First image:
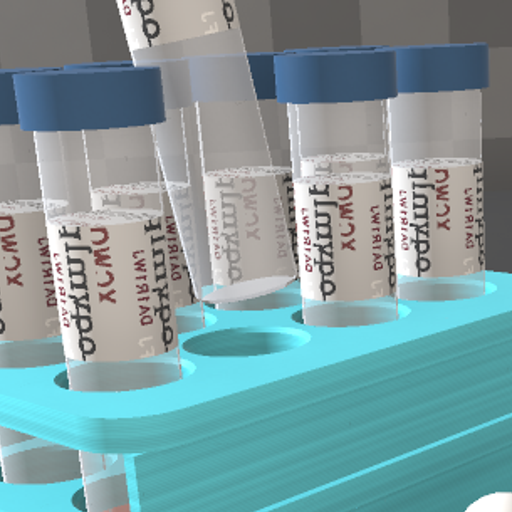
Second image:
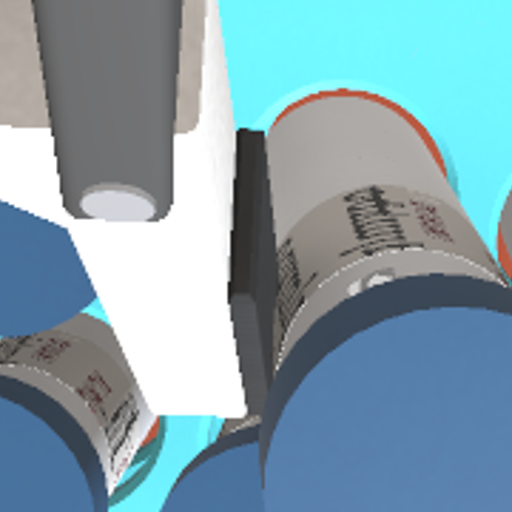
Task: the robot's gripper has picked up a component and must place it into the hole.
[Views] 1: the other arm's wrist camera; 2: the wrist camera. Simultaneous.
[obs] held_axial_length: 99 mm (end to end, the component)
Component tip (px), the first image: (248, 289)
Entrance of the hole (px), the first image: (246, 341)
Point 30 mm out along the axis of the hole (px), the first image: (233, 193)
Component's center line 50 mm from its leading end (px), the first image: (183, 33)
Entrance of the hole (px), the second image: (345, 198)
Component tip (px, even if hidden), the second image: (342, 192)
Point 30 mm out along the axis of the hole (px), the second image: (336, 225)
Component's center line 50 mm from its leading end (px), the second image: (383, 306)
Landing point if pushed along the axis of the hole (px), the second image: (345, 183)
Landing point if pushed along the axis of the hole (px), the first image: (252, 341)
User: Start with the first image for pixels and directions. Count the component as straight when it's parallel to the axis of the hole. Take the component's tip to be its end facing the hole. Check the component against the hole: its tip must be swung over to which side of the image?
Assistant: Left
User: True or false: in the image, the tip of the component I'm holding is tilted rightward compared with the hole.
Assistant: True
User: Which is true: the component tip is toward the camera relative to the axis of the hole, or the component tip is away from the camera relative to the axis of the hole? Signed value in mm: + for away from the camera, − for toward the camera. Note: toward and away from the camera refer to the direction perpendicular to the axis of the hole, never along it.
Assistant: -1.1
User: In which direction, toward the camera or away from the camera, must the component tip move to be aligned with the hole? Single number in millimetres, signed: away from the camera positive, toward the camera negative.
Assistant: 1.1
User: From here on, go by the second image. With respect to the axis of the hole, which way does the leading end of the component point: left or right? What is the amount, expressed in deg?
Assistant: Left, 6°
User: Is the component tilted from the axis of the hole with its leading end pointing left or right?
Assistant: Left
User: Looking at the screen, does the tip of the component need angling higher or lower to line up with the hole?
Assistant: Lower
